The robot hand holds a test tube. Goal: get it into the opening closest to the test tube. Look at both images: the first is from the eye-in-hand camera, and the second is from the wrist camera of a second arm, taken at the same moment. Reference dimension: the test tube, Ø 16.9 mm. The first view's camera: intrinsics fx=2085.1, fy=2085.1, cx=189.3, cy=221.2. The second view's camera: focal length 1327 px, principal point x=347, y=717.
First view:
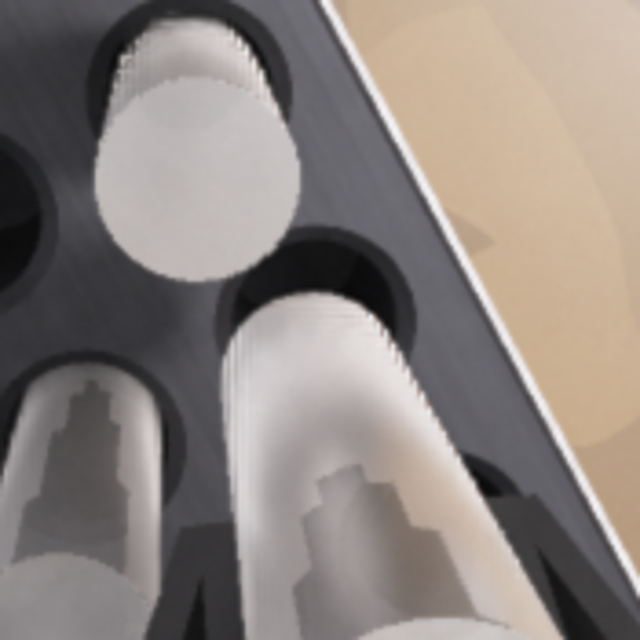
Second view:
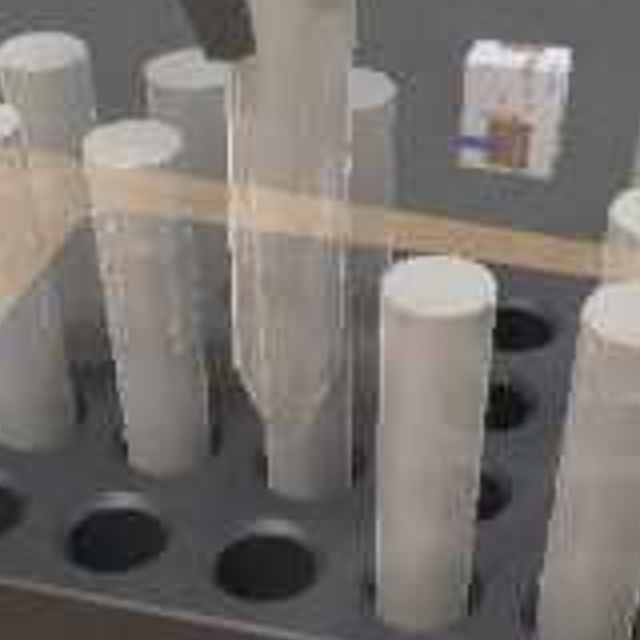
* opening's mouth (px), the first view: x=315, y=324
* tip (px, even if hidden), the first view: x=301, y=352
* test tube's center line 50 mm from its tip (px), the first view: x=341, y=475
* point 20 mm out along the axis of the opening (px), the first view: x=329, y=367
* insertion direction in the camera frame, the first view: [-0.01, -0.17, 0.98]
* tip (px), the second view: x=286, y=436
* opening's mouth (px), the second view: x=265, y=559
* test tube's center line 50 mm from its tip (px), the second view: x=288, y=152
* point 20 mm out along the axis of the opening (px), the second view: x=259, y=473
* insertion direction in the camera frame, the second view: [0.00, 0.66, 0.75]
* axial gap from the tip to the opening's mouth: 28.0 mm
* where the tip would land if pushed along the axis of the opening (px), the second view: x=291, y=559
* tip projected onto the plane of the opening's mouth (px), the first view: x=285, y=294
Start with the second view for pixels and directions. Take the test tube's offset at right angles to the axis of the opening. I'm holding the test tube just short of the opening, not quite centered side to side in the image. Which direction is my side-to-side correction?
Leftward.
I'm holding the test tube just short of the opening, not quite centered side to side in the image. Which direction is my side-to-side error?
Rightward.
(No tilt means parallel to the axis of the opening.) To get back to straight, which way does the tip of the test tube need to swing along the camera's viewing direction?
Toward the camera
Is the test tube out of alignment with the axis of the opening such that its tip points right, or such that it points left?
left
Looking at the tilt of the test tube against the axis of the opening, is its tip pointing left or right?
left
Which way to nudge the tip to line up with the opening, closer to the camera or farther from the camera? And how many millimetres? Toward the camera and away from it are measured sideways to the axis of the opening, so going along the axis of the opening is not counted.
farther, 0.4 mm
